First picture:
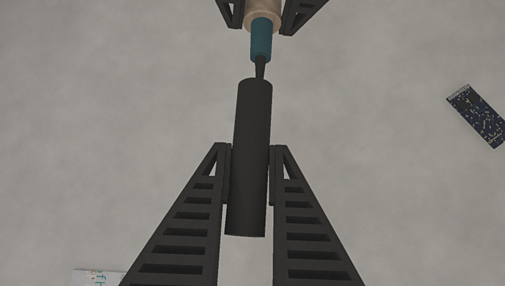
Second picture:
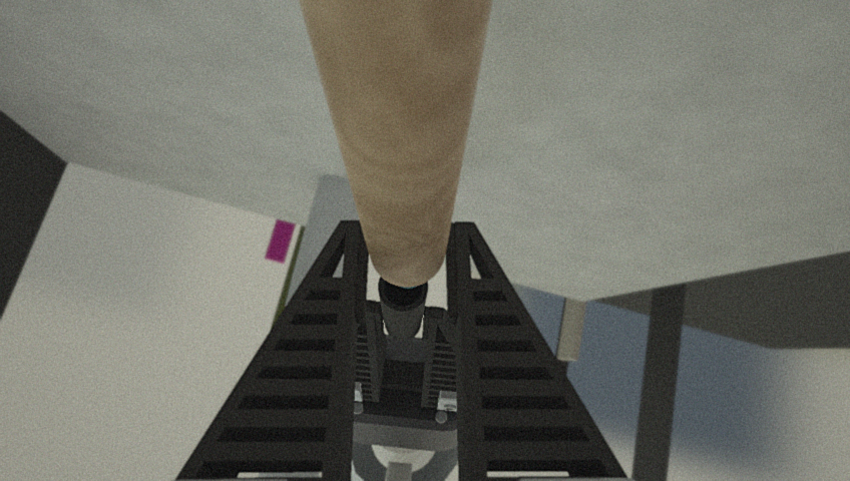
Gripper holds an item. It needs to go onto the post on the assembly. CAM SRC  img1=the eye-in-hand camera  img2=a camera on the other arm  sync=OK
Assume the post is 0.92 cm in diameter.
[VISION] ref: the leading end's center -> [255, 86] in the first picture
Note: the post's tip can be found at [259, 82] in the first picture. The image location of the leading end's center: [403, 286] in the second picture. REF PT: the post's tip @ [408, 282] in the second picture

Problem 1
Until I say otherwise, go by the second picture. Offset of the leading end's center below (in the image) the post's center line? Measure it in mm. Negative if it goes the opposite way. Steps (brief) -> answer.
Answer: Leading end at [403, 286], post at [408, 282]
Gap along the axis ≈ 2.1 mm
Pushed straight on, it lands at [403, 284]
Its miss has a component of 1.8 px down in the image
Scale that way ≈ 3.8 px/mm
Offset = 1.8 / 3.8 = 0.5 mm
=> 0.5

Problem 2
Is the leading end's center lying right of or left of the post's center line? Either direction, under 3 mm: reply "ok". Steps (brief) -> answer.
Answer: Leading end at [403, 286], post at [408, 282]
Gap along the axis ≈ 2.1 mm
Pushed straight on, it lands at [403, 284]
Its miss has a component of 5.9 px left
Scale that way ≈ 3.91 px/mm
Offset = 5.9 / 3.91 = 1.5 mm
=> ok

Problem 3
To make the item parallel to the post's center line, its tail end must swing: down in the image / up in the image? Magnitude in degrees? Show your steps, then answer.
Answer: Leading end at [403, 286]
50 mm back along its center line: [403, 319]
If it were straight, that would be at [406, 320]
The difference has a component of 0.4 px up in the image
At about 2.85 px/mm, that's 0.4 / 2.85 = 0.1 mm
Its tail end leans asin(0.1 / 50) = 0° that way
=> 0 degrees

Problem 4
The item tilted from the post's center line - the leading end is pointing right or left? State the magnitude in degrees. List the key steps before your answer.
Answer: Leading end at [403, 286]
50 mm back along its center line: [403, 319]
If it were straight, that would be at [406, 320]
The difference has a component of 3.1 px left
At about 2.87 px/mm, that's 3.1 / 2.87 = 1.1 mm
Its tail end leans asin(1.1 / 50) = 1° that way, so its leading end points right
=> Right, 1 degree
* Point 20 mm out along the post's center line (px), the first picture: [257, 131]
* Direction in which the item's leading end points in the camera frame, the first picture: [0.07, -0.94, 0.33]
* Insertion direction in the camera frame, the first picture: [0.05, -0.94, 0.33]
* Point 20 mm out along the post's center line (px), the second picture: [409, 299]
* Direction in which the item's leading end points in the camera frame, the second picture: [0.04, -0.32, -0.95]
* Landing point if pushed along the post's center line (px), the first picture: [255, 81]

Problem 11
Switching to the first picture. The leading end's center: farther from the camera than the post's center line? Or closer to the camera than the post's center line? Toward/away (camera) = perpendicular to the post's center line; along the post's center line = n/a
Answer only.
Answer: Closer

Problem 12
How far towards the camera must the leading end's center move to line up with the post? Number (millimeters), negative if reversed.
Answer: -0.6
